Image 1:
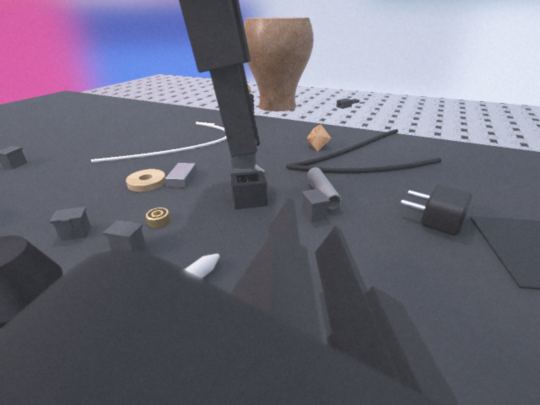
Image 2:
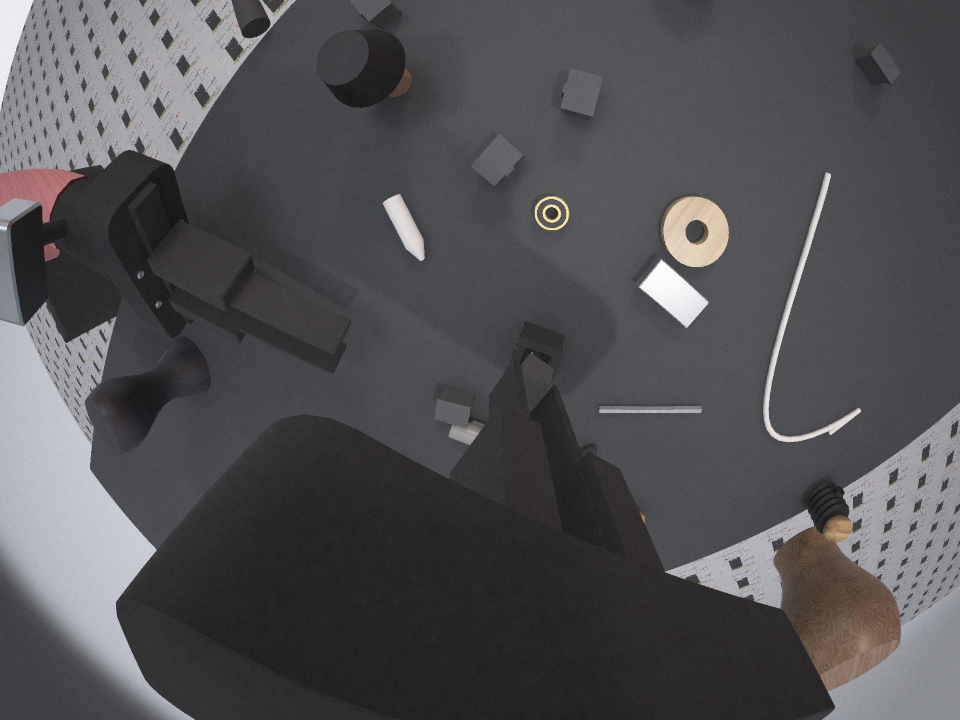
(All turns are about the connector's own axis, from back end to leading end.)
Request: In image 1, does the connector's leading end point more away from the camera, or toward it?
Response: away
